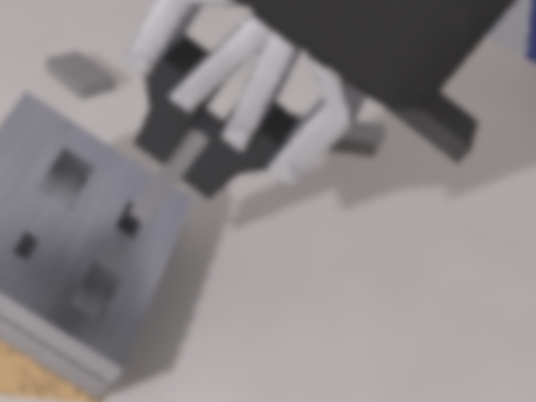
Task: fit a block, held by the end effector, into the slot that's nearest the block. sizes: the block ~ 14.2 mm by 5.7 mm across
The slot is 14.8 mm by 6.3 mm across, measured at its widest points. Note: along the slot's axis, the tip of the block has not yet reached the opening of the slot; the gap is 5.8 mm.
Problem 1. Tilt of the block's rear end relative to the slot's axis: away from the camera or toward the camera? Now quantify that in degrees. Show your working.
If it were straight, the block would be seen about 57° from end-on
It's seen about 57° from end-on
Its rear end leans 57 - 57 = 0°
Final answer: 0 degrees
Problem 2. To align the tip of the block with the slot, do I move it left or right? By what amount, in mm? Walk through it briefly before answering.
Tip at (145, 207), slot at (131, 219)
Gap along the axis ≈ 5.8 mm
Pushed straight in, it lands at (135, 221)
Its miss has a component of 5.1 px right
Scale that way ≈ 3.57 px/mm
Offset = 5.1 / 3.57 = 1.4 mm
Final answer: Left, 1.4 mm
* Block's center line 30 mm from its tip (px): (201, 131)
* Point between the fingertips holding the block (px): (183, 156)
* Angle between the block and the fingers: 0 degrees
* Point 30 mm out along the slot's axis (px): (186, 143)
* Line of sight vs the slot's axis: 56 degrees
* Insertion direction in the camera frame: [-0.55, 0.66, 0.51]
